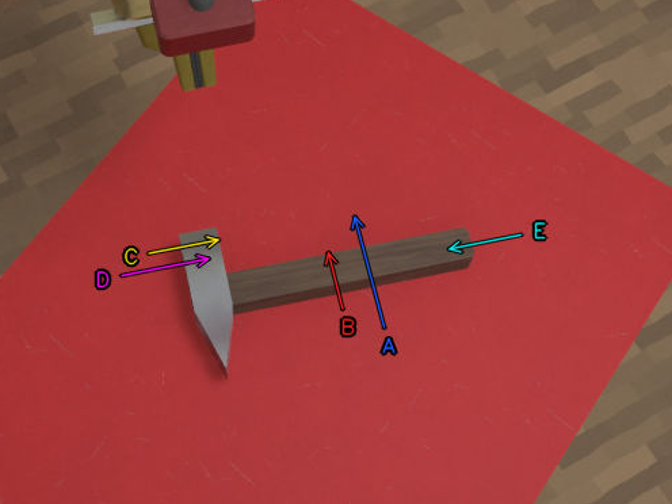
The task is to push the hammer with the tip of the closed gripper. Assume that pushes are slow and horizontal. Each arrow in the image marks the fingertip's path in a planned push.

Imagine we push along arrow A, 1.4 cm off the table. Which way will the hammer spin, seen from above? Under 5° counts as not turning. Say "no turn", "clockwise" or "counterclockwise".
counterclockwise
